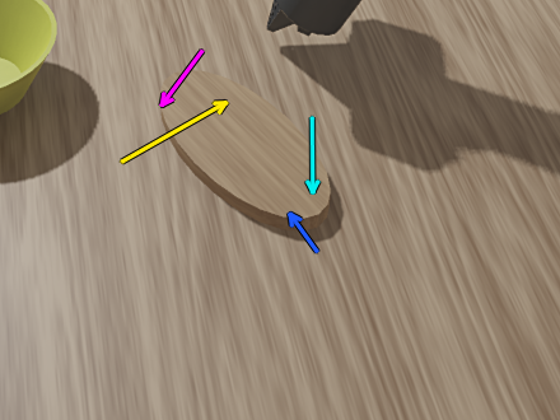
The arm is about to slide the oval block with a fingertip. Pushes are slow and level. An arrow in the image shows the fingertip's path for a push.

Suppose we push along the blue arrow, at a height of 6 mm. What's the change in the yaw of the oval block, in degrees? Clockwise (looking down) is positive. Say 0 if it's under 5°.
0

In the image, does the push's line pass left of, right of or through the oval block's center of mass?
Through it

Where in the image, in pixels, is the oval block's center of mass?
[241, 145]

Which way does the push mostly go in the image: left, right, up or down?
up
